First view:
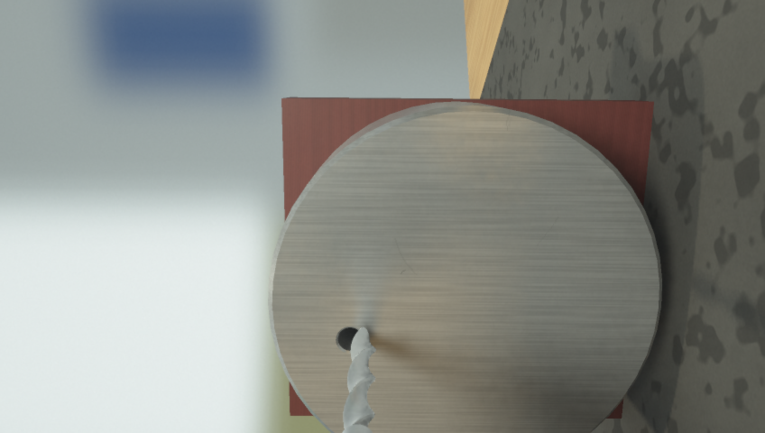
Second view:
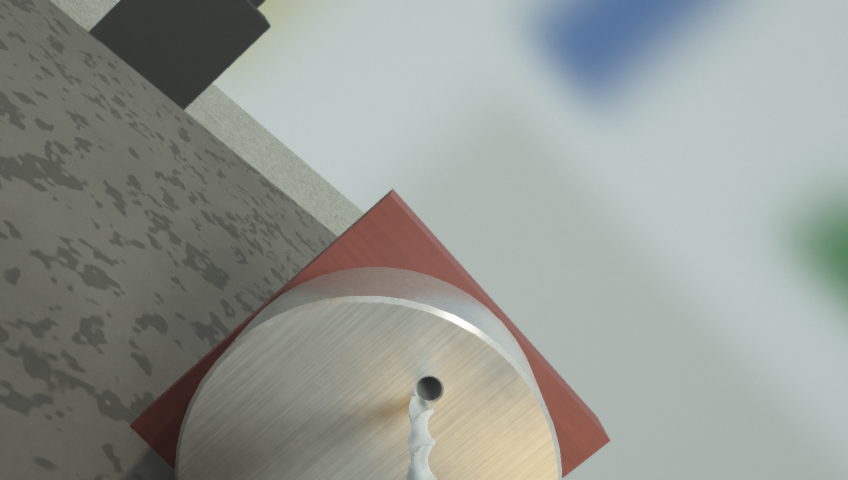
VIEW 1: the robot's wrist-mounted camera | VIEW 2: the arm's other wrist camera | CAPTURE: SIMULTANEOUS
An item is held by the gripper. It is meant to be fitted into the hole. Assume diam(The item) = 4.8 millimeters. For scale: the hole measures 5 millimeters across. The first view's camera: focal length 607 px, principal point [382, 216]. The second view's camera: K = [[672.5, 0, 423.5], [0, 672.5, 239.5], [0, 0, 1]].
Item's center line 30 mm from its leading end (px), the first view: [359, 417]
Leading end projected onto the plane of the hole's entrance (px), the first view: [364, 335]
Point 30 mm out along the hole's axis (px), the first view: [339, 422]
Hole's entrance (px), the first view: [350, 340]
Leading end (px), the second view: [421, 404]
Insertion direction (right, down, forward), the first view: [0.00, -0.21, 0.98]

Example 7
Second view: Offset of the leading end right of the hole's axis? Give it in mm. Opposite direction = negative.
-1.4

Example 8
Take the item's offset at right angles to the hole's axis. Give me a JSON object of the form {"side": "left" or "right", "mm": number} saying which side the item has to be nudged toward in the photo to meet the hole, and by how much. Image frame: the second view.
{"side": "right", "mm": 1.4}
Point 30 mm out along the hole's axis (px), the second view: [428, 469]

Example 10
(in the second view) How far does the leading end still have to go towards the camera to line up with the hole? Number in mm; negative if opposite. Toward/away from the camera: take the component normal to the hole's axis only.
+2.5
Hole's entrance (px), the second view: [428, 389]
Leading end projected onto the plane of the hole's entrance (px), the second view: [421, 401]
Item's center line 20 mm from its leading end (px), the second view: [421, 458]
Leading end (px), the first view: [364, 338]

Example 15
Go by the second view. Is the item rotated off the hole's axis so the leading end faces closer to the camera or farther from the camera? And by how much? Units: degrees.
Closer, 1°
